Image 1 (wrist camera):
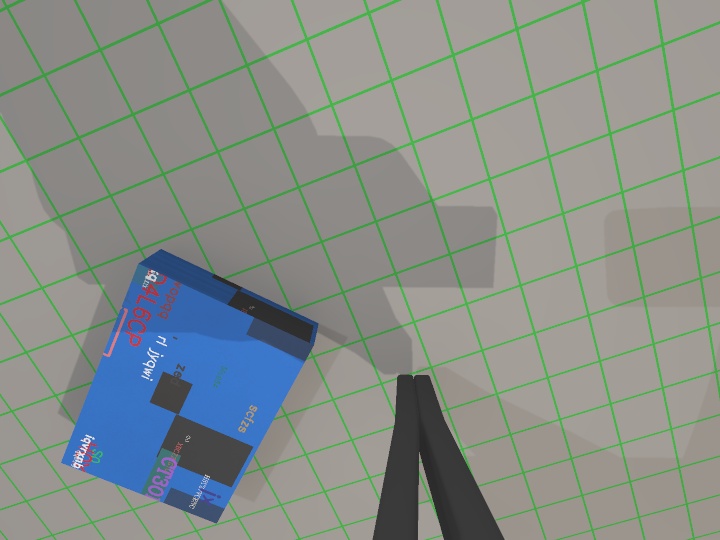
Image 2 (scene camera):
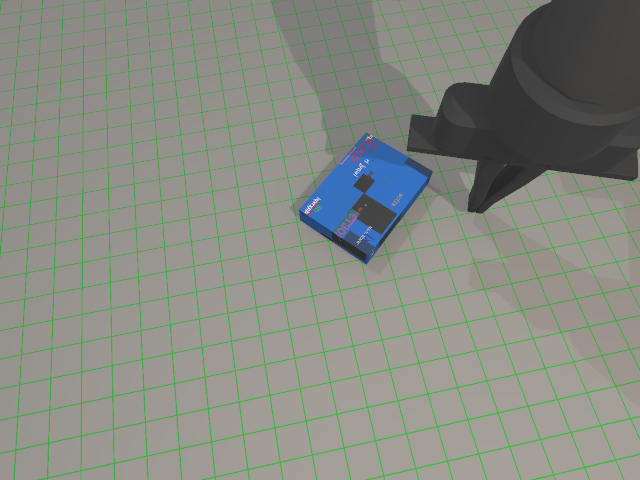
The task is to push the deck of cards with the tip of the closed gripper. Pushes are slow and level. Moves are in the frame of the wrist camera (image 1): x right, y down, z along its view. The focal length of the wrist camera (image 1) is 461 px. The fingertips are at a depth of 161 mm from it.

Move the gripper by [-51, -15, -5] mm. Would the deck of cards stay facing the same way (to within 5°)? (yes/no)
no
